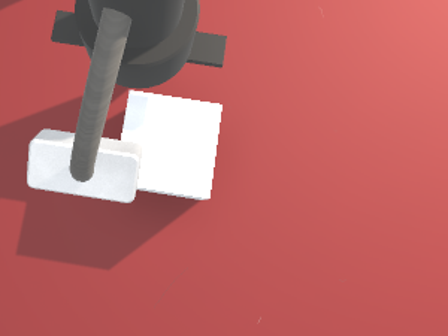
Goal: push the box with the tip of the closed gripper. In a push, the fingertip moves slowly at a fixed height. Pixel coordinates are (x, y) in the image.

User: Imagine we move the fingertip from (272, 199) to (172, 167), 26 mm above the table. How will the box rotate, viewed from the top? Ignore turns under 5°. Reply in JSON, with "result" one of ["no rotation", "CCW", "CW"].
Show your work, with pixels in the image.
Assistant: In the image, it goes mostly left.
The center of mass is at (167, 147).
The push's line passes below the center of mass.
Pushing left, below the center of mass, turns it clockwise.
Answer: {"result": "CW"}
